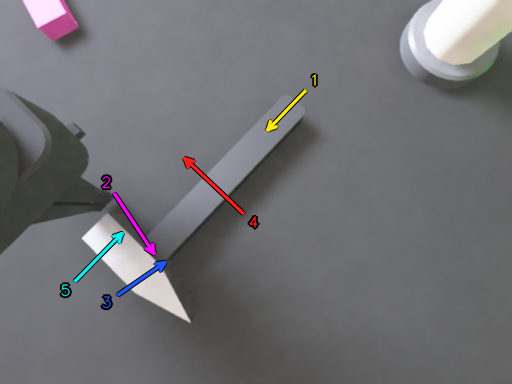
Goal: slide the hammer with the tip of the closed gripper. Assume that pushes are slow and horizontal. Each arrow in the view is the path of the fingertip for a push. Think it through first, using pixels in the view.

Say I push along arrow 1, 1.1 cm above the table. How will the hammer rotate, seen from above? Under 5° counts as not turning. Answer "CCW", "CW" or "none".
Center of mass: (148, 252)
Path: (305, 91) to (267, 129)
The line of the push goes through the center of mass.
That leaves almost no lever to turn it.
Answer: none
